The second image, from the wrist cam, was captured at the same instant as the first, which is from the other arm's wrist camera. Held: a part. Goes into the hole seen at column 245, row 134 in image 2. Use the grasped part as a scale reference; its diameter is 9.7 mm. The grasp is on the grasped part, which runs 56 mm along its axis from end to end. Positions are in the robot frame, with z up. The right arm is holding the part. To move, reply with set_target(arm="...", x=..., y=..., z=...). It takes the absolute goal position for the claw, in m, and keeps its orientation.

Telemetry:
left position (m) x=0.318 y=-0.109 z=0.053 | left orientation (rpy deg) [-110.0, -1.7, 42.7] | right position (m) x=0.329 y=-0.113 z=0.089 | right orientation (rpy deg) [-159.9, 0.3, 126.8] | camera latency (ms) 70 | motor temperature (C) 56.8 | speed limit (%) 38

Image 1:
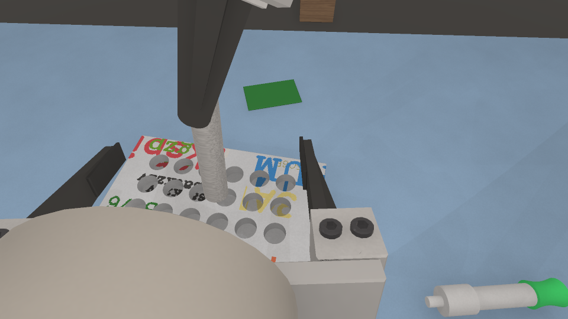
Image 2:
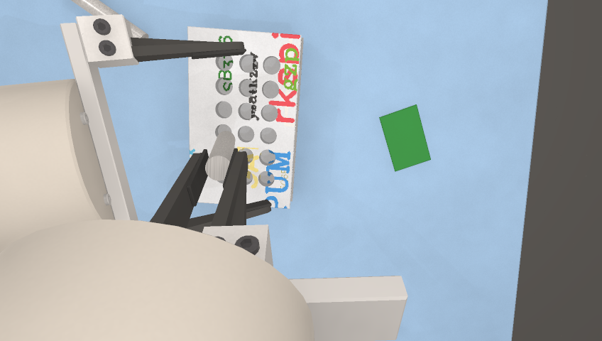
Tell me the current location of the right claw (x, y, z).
x=0.329 y=-0.113 z=0.089
